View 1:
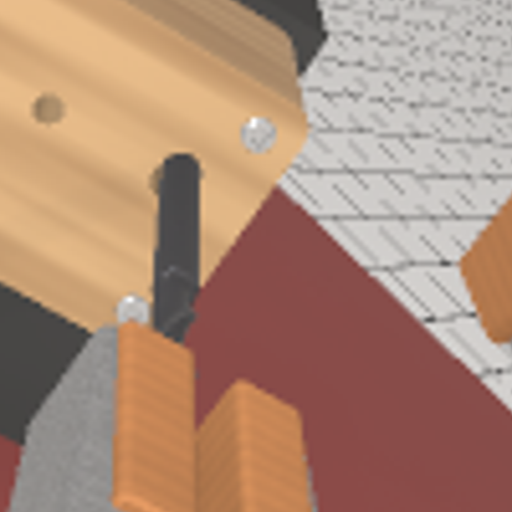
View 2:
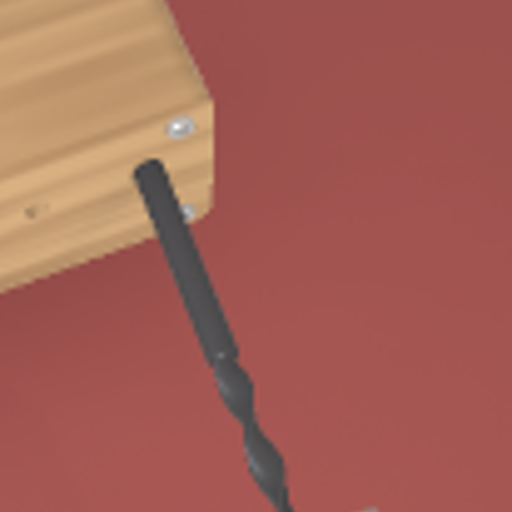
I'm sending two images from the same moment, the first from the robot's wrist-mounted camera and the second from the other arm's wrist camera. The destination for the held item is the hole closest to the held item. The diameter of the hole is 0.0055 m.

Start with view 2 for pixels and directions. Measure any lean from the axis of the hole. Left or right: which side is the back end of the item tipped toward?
Left
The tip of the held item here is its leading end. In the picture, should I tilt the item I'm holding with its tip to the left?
Yes
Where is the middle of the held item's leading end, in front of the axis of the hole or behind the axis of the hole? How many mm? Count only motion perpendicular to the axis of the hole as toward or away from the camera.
2 mm in front
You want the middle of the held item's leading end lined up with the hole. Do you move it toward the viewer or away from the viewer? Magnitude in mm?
2 mm away
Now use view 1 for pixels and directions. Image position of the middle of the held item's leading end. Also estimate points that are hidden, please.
[180, 169]
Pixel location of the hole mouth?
[173, 182]
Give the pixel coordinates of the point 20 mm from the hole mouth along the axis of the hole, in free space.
[175, 255]
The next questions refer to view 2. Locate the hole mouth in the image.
[148, 171]
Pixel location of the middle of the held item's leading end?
[147, 166]
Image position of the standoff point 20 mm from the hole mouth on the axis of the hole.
[197, 282]
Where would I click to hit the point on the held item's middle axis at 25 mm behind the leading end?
[204, 310]
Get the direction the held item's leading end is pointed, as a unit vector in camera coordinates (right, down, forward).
[-0.35, -0.84, 0.42]
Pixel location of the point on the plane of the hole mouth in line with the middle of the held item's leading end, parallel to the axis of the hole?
[146, 165]
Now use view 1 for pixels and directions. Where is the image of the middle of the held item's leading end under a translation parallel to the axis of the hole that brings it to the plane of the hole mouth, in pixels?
[180, 168]
